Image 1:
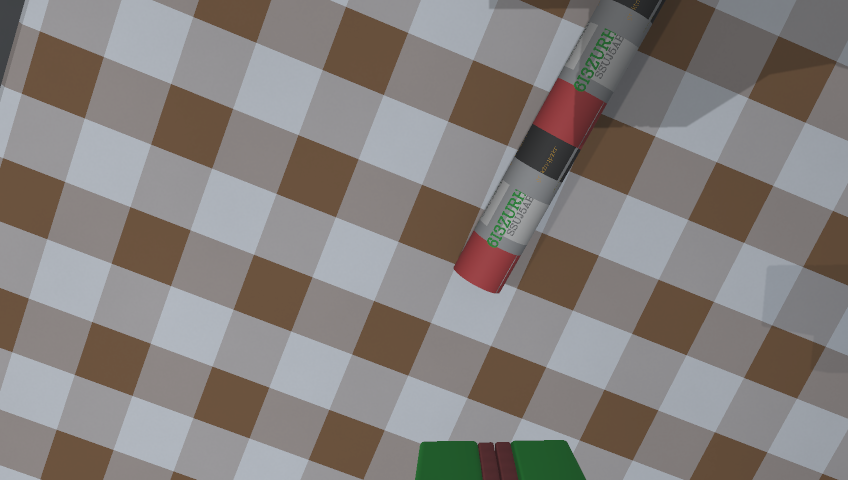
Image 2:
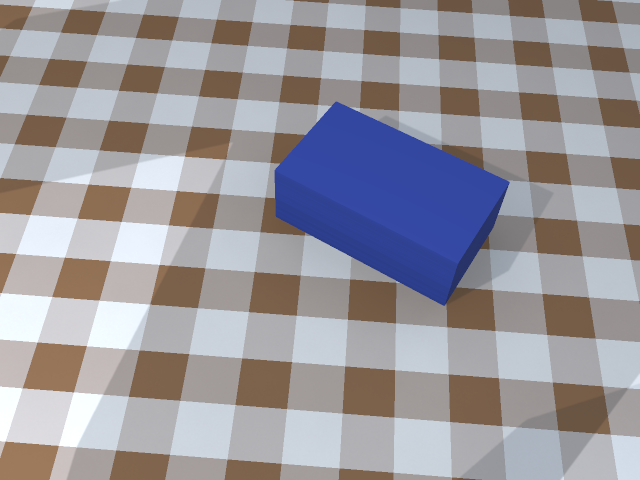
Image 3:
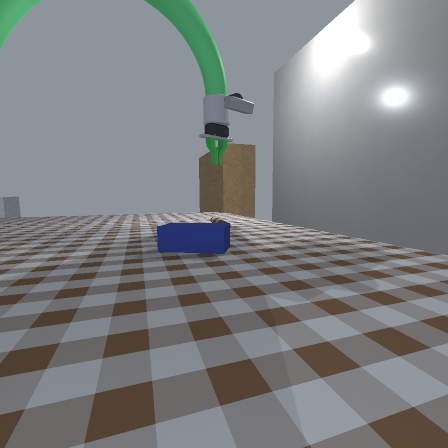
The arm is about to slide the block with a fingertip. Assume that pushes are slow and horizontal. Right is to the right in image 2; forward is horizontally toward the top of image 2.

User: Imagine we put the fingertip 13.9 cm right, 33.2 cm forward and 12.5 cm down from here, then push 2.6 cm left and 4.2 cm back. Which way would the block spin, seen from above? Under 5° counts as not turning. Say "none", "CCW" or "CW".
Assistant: CCW
